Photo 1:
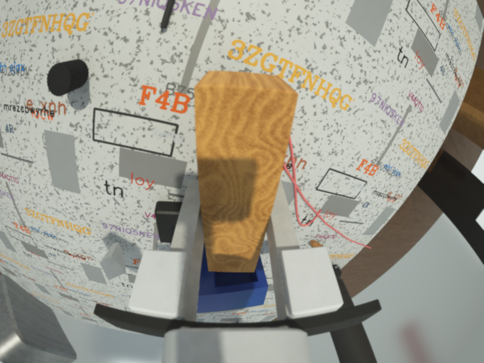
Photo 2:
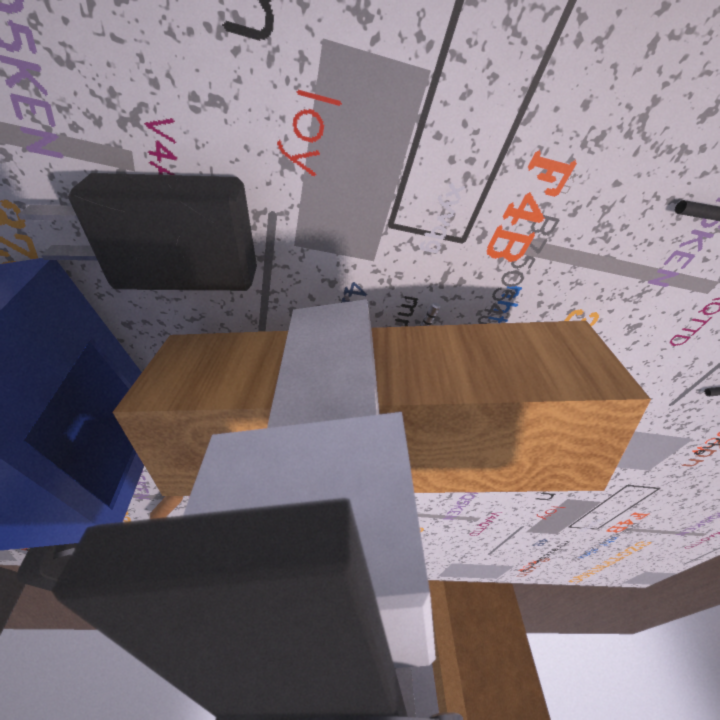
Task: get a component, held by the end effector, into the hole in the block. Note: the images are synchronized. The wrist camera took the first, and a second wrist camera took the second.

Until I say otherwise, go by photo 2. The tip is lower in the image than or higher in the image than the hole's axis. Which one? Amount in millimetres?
Higher, 1 mm
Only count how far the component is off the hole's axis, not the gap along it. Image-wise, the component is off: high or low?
High
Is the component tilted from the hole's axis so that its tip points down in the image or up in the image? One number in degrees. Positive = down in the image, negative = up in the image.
-5.4
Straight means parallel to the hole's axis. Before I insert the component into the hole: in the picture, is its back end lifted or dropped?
Dropped
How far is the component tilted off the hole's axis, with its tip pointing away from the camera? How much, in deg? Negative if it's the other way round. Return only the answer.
-1.0
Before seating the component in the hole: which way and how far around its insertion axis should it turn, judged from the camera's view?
counterclockwise 8.0°
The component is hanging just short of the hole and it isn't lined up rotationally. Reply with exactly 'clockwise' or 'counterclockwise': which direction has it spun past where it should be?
clockwise
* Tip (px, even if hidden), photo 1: (231, 253)
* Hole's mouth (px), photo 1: (233, 265)
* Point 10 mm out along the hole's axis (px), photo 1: (232, 260)
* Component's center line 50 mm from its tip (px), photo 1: (234, 218)
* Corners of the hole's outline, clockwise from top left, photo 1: (211, 251), (249, 246), (258, 280), (214, 286)
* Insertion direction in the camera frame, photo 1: [0.01, 0.80, 0.60]
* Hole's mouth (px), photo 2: (102, 423)
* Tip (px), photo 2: (164, 413)
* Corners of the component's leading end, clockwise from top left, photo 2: (167, 337), (199, 413), (160, 493), (112, 412)
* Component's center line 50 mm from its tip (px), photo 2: (307, 409)
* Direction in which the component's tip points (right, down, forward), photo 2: [-1.00, 0.03, 0.05]
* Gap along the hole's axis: 23 mm
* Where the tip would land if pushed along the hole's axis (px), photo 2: (101, 420)
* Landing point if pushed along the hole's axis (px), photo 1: (232, 265)
